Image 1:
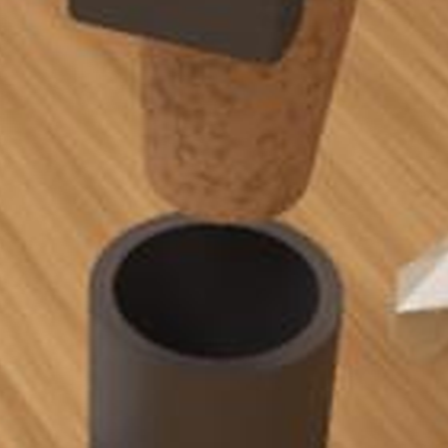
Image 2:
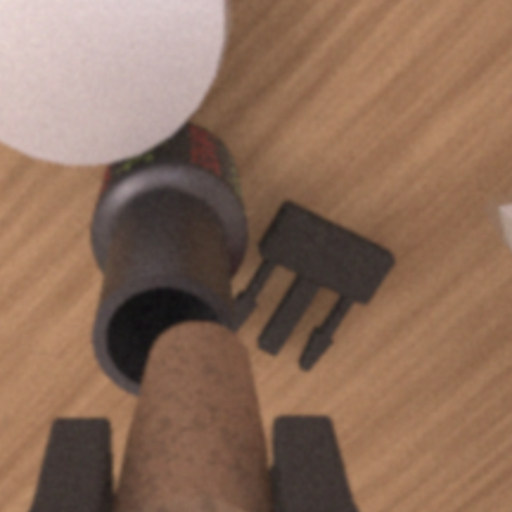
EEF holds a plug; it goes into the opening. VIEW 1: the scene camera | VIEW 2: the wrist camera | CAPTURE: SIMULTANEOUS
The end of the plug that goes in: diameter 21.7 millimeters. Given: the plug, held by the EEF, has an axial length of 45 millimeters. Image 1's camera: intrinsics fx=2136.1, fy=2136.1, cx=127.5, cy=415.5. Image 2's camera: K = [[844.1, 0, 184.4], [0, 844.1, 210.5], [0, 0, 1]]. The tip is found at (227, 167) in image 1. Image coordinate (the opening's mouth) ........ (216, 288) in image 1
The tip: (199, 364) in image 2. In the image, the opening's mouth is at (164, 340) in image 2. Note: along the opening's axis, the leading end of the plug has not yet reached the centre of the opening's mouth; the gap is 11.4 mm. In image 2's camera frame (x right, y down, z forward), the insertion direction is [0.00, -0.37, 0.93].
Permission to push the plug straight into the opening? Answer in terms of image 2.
No. Tilt the plug's rear end 2° right and 3° towards the camera, pivoting on its tip. Move the plug 6.5 mm left and 1.7 mm away from the camera. Then push it straight in.
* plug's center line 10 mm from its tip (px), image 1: (235, 94)
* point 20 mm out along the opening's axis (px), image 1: (224, 140)
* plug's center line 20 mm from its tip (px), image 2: (196, 439)
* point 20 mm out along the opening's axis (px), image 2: (161, 400)
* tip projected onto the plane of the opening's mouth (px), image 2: (198, 332)
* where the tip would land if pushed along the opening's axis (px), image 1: (222, 249)
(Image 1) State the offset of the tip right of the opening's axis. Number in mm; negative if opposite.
0.4
